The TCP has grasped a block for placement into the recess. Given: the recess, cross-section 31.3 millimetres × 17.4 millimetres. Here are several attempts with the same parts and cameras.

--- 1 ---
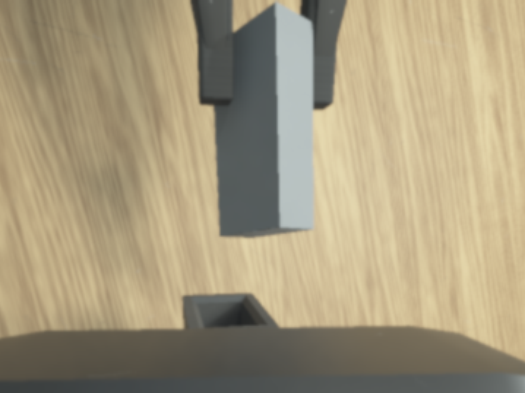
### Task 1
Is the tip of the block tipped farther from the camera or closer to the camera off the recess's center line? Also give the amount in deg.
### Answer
closer, 12°
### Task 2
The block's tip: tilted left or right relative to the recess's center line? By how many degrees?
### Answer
right, 3°
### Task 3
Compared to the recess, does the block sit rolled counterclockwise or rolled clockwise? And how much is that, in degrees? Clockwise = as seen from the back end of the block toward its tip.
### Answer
counterclockwise, 31°
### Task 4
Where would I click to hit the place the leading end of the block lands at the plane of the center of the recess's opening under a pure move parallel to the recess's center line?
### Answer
(262, 297)

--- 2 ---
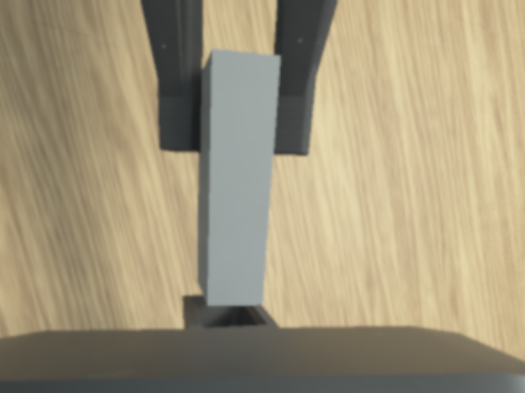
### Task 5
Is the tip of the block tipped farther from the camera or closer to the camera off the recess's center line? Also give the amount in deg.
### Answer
0°
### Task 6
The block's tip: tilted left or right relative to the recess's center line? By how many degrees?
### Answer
left, 2°
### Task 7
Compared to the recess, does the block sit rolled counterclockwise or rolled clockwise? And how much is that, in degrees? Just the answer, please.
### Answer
counterclockwise, 1°
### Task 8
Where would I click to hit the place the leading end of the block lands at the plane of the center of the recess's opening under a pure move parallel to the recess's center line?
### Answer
(226, 311)

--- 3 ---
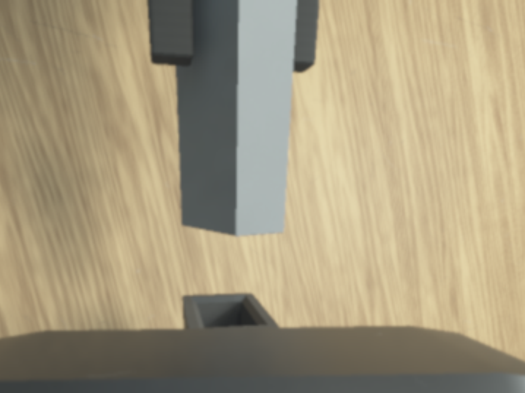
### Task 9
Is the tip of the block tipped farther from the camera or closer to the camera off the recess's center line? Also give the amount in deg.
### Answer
0°
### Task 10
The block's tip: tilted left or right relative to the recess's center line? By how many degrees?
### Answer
0°
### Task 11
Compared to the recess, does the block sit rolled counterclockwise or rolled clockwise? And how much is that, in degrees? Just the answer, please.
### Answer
counterclockwise, 25°
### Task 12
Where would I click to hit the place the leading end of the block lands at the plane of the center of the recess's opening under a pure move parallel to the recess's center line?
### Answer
(229, 314)

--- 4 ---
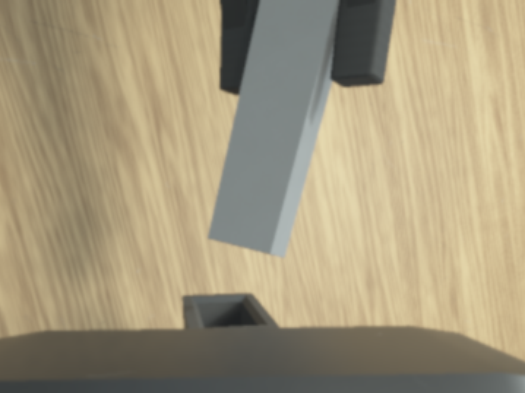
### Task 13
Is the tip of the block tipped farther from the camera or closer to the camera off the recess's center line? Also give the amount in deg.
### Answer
closer, 8°
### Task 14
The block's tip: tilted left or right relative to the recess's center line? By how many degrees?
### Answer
left, 13°
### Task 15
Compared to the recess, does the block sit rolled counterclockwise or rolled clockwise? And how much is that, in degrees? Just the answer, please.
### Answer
clockwise, 25°
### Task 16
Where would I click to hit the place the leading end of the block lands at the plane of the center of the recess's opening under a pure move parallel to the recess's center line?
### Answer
(248, 324)

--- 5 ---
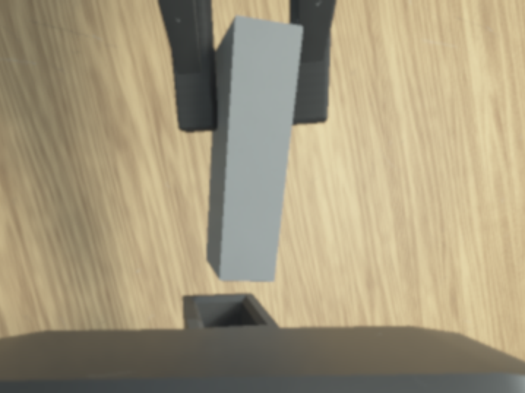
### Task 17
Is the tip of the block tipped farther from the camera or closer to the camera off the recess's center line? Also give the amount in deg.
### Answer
0°
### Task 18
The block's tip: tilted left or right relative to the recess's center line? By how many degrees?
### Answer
left, 4°
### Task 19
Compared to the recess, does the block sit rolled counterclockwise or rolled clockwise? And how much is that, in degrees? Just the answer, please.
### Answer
counterclockwise, 1°
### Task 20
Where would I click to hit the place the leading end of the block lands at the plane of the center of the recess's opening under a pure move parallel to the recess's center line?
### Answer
(236, 309)

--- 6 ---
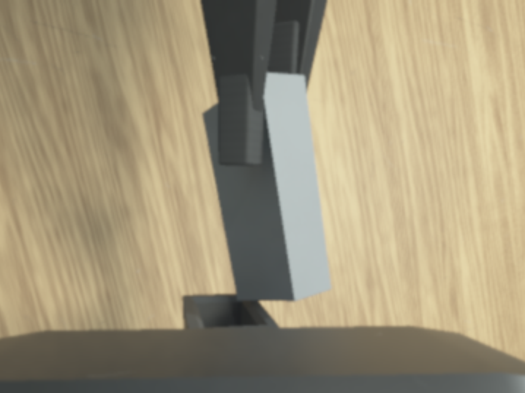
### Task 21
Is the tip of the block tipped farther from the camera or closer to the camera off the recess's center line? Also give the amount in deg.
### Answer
closer, 7°
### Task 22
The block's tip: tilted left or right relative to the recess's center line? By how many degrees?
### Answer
right, 12°
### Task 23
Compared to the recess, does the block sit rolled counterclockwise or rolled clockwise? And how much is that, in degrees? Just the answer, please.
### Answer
counterclockwise, 27°
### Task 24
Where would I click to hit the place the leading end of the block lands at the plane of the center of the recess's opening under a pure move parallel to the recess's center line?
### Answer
(281, 306)

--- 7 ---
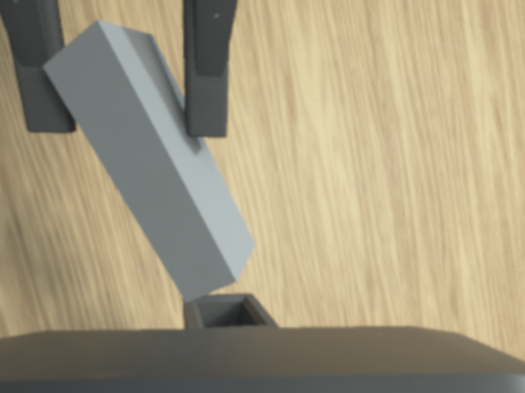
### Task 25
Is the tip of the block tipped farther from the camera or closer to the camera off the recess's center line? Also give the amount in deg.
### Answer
farther, 3°
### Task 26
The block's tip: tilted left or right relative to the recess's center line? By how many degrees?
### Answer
right, 28°
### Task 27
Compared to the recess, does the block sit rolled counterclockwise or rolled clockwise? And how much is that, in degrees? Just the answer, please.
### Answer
clockwise, 24°
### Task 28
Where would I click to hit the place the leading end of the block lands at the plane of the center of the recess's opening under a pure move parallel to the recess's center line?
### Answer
(223, 318)

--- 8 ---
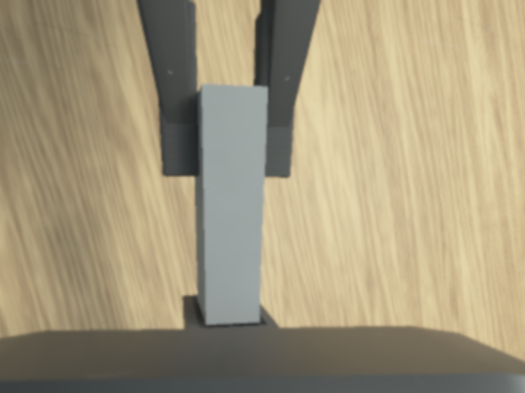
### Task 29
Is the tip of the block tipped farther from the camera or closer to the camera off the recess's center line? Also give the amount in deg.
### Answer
0°
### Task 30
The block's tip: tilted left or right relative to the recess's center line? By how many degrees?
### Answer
0°
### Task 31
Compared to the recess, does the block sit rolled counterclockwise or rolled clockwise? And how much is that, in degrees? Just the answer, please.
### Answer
0°
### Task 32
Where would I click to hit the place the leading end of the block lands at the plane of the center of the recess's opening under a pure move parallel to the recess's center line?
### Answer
(225, 309)
